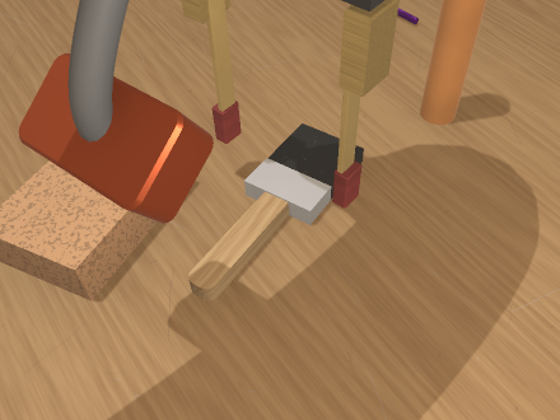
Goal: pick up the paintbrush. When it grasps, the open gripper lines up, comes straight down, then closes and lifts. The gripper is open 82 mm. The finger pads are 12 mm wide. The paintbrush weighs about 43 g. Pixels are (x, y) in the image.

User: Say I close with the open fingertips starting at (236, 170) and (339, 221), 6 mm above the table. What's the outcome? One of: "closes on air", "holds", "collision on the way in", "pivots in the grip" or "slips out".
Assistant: holds
